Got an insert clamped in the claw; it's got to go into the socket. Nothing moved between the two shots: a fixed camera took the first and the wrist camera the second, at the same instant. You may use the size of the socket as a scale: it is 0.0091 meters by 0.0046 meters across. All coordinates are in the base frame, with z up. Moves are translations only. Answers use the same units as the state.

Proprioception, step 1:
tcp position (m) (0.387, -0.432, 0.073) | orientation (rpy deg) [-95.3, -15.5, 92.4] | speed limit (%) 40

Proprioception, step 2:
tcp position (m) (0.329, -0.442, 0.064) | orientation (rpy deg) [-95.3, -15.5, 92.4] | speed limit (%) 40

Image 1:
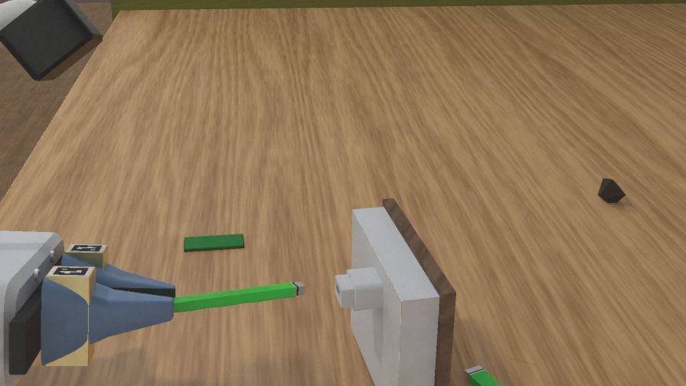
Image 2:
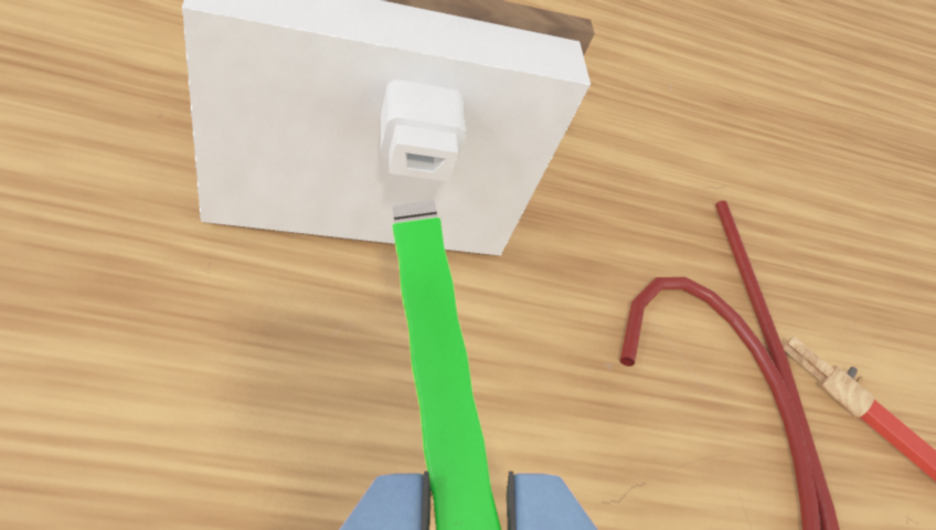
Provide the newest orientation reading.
[-95.3, -15.5, 92.4]
